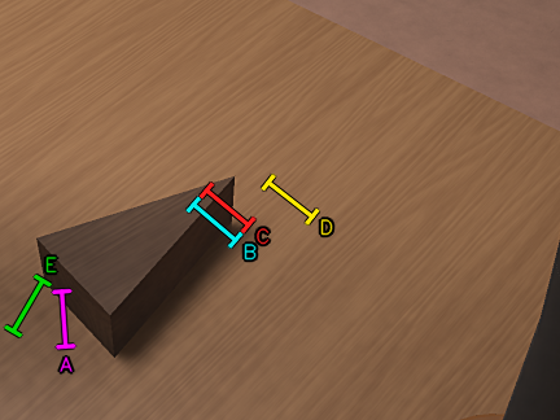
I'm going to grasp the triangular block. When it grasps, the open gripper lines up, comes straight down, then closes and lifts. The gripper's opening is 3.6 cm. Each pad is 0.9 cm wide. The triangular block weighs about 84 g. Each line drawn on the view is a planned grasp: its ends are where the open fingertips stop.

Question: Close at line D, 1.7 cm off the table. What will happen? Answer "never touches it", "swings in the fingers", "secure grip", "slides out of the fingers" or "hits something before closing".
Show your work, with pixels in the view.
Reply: Open fingertips: (268, 182) and (312, 216)
Way in: clear.
Between the pads: nothing. They close 2.9 cm to the side of it.
Answer: never touches it
